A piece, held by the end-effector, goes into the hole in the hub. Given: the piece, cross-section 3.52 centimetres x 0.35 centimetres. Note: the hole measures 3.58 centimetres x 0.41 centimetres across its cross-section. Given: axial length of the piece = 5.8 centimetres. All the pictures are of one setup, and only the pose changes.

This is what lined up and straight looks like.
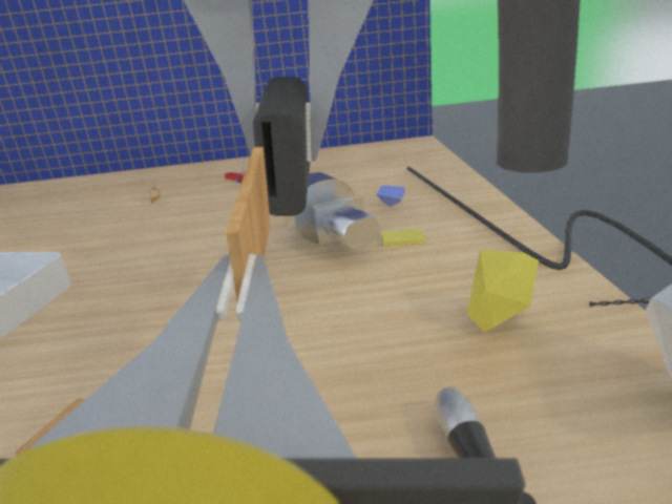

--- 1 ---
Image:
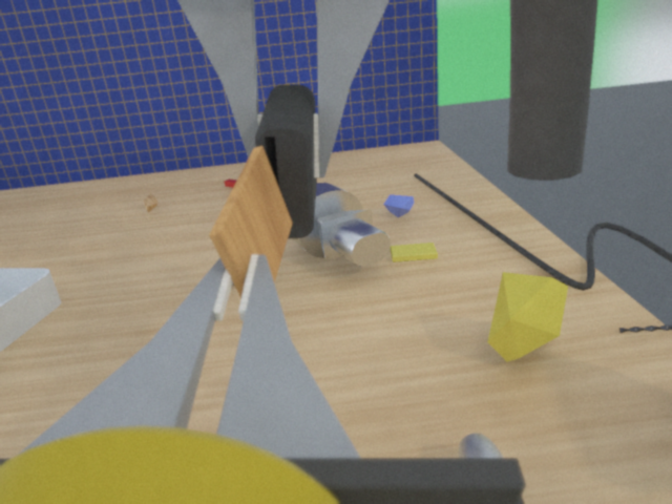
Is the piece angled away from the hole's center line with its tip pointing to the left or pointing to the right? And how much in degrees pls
right, 5°
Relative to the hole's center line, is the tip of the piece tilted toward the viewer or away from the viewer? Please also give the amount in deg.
toward, 2°
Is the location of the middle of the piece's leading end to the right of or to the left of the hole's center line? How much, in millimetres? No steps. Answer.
right, 0.8 mm
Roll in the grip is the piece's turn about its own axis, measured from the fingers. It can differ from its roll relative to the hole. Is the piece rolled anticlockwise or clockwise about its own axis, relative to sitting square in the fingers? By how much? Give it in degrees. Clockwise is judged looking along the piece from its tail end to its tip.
anticlockwise, 15°
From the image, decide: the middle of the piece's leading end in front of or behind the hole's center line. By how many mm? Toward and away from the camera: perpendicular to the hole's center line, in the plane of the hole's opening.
behind, 2.8 mm
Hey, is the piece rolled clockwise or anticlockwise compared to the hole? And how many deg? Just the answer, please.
anticlockwise, 15°
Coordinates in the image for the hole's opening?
(273, 179)
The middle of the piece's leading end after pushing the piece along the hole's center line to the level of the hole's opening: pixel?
(274, 185)
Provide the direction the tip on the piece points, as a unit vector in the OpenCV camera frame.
[0.09, -0.59, 0.80]

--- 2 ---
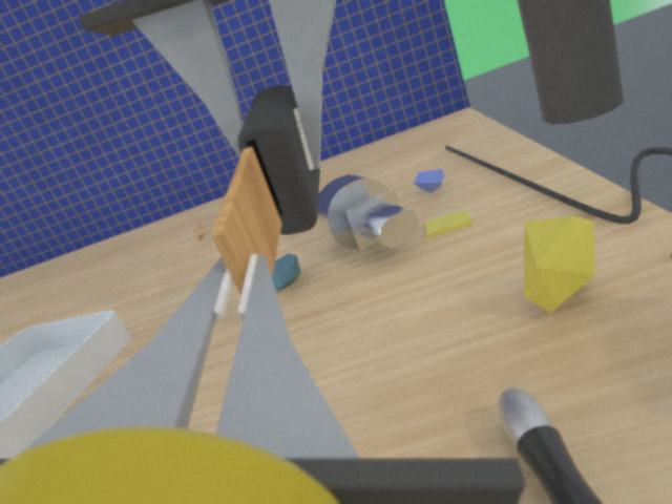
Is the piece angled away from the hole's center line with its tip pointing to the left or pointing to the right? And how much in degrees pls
0°
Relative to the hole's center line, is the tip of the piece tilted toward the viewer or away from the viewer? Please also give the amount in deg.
0°
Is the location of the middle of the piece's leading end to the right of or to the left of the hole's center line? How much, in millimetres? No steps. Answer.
0.0 mm
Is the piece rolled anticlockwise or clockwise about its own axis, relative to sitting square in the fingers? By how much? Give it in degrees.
anticlockwise, 15°
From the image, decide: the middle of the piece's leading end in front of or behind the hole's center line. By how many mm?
0.0 mm
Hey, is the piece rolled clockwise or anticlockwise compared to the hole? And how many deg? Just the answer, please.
0°
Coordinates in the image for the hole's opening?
(265, 180)
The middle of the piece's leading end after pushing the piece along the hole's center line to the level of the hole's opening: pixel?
(265, 179)
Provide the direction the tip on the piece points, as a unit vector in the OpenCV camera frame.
[0.01, -0.59, 0.81]

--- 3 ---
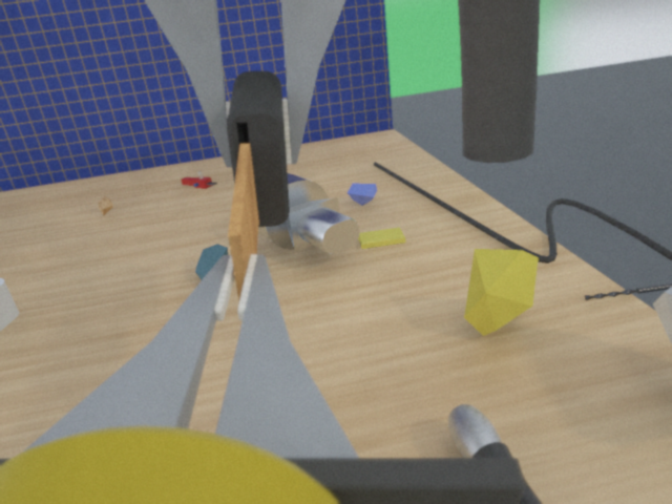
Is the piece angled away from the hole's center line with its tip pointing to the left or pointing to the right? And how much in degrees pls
right, 1°
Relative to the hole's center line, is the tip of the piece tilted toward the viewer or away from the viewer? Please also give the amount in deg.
toward, 2°
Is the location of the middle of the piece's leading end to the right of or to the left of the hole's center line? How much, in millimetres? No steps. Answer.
right, 1.7 mm
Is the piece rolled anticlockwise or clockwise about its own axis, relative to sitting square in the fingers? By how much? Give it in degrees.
0°
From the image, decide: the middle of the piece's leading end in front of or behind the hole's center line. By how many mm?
behind, 7.2 mm
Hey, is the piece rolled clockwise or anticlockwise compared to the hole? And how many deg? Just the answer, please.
0°
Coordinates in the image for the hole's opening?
(247, 166)
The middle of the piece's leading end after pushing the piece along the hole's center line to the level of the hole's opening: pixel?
(250, 183)
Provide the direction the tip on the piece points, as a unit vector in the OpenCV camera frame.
[-0.09, -0.61, 0.79]

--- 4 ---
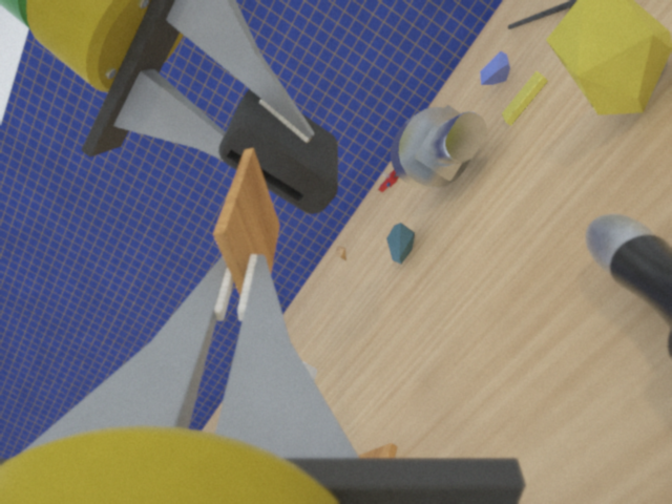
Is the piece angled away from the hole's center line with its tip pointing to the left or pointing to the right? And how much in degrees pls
0°
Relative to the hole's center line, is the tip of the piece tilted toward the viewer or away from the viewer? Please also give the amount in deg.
0°
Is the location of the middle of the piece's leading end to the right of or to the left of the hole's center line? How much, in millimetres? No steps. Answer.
right, 0.1 mm
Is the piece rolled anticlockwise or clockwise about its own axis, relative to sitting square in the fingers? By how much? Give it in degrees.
anticlockwise, 12°
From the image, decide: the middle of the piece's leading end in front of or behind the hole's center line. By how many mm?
in front, 0.2 mm
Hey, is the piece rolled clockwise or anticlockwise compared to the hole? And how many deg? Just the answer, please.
clockwise, 41°
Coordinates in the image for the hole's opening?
(266, 176)
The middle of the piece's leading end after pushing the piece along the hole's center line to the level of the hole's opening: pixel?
(266, 176)
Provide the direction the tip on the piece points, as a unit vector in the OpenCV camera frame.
[0.01, -0.58, 0.82]
